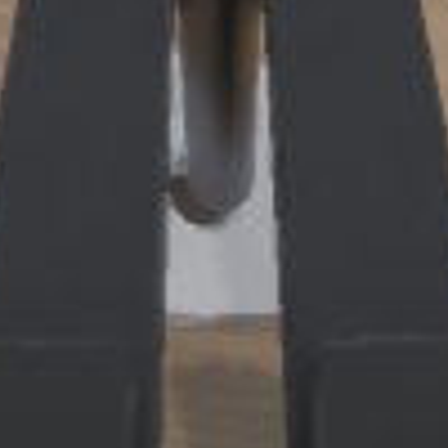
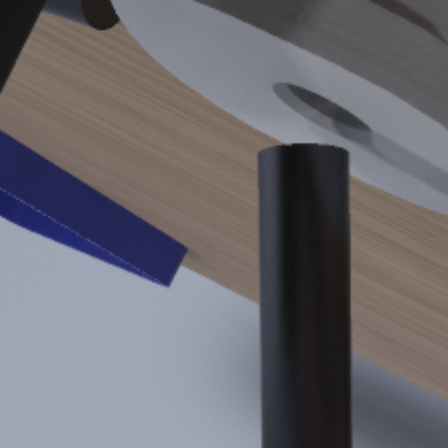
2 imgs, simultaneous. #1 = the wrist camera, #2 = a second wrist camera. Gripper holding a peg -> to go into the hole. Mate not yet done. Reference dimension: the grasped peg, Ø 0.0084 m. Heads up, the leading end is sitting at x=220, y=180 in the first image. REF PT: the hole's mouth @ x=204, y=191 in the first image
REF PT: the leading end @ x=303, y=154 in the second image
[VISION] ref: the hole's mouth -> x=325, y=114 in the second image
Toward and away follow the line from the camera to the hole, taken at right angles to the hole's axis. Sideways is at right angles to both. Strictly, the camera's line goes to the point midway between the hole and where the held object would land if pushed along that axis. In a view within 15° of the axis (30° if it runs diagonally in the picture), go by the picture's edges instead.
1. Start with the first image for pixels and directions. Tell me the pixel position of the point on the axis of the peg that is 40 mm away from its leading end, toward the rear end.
x=219, y=30
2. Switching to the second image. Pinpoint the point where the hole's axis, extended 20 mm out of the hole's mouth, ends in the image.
x=225, y=311
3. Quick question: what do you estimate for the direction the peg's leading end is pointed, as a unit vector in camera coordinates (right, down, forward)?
[-0.01, -1.00, -0.04]
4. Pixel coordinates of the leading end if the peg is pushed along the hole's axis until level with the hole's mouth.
x=324, y=113
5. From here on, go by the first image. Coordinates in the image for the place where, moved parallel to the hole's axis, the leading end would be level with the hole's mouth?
x=205, y=191
